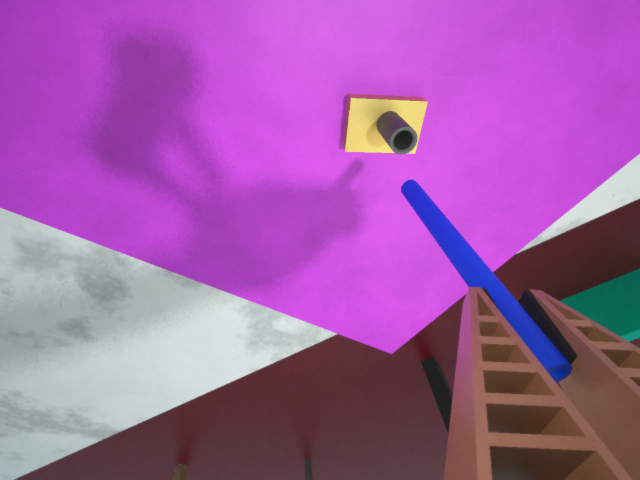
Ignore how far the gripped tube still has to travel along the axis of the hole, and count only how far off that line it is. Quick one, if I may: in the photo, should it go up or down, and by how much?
Up, 17.2 mm

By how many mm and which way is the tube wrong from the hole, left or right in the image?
2.2 mm left

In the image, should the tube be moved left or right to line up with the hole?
Right

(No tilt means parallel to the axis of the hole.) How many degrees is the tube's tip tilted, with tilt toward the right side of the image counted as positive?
-2°

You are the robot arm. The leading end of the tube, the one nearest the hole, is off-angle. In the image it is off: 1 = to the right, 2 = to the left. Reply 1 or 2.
2
